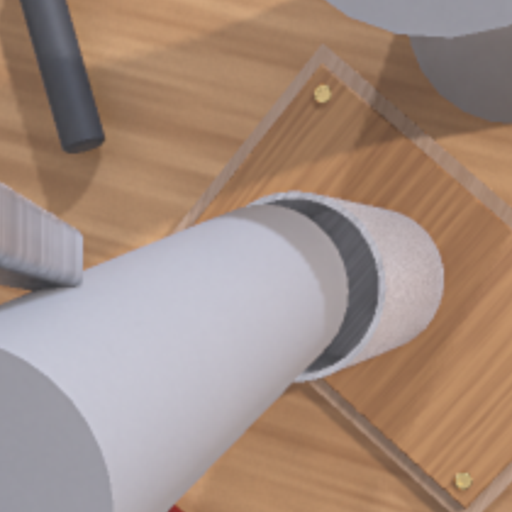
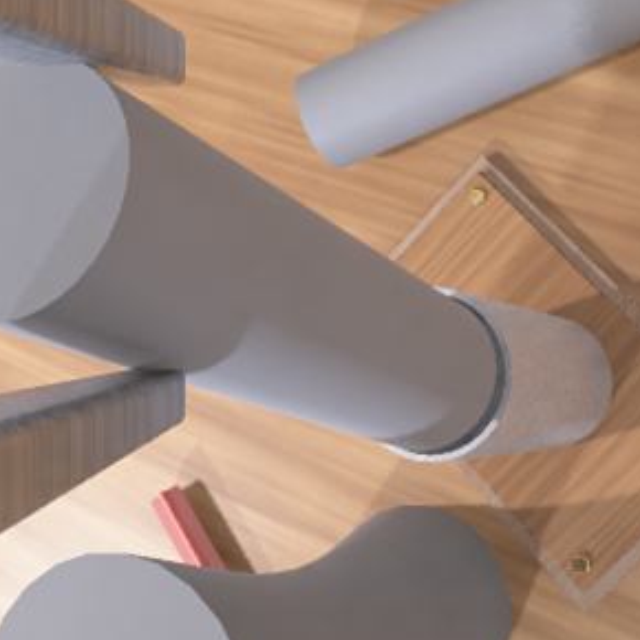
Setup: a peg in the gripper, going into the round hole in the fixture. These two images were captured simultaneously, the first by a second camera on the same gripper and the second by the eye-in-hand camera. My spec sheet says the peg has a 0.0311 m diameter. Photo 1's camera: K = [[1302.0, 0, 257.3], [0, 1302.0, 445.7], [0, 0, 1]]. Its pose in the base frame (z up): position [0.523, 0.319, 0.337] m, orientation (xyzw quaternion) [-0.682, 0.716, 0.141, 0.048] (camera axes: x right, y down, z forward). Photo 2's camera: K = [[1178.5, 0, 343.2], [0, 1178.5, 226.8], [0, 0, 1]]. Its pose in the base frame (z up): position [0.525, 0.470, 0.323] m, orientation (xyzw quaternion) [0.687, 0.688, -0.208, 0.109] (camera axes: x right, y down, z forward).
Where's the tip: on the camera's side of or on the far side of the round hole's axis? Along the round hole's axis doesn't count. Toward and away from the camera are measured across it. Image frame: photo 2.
camera's side
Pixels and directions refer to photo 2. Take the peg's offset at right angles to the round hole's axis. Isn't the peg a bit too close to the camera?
Yes
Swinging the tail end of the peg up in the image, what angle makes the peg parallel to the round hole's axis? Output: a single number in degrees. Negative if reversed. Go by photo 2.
-8
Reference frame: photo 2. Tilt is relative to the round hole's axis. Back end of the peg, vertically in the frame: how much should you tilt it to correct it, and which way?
8°, down
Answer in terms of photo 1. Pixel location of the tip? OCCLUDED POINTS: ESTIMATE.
(264, 289)
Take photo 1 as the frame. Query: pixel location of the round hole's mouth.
(292, 287)
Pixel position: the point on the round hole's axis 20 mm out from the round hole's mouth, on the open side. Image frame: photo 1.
(265, 289)
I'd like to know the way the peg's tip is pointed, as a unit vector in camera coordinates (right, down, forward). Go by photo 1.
[0.25, -0.28, 0.93]
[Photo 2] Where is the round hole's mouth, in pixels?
(428, 373)
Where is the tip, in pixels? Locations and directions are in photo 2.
(421, 372)
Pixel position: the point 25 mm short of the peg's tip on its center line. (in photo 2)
(370, 348)
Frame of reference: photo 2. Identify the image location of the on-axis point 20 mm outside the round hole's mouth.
(389, 370)
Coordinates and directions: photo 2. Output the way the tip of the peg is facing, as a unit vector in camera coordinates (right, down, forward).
[0.43, 0.28, 0.86]
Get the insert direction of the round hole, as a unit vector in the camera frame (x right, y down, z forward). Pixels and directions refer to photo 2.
[0.44, 0.14, 0.89]
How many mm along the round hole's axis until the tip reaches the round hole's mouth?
10 mm
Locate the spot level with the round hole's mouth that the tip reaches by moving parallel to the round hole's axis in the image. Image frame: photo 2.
(440, 373)
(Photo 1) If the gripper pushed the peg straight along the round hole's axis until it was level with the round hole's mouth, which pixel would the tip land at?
(278, 288)
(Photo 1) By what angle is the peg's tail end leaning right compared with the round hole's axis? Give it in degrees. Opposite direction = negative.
1
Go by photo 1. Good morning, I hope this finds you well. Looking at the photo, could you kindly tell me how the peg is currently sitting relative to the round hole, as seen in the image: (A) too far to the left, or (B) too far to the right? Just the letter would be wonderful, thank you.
A
